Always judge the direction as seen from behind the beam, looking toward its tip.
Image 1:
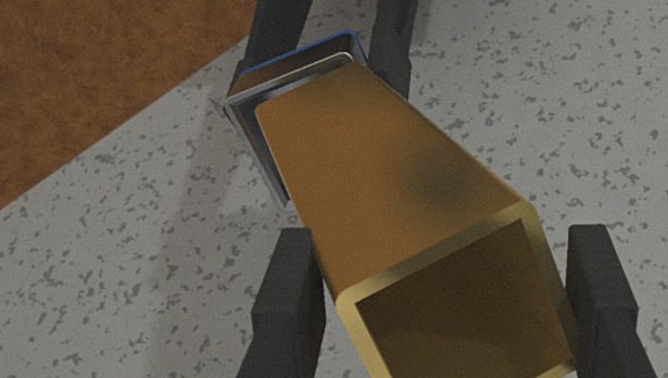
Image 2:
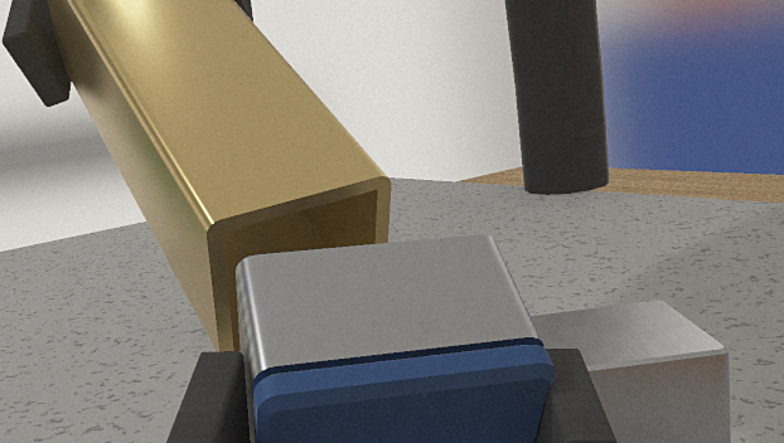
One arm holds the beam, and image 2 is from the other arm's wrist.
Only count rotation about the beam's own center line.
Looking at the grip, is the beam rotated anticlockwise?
yes
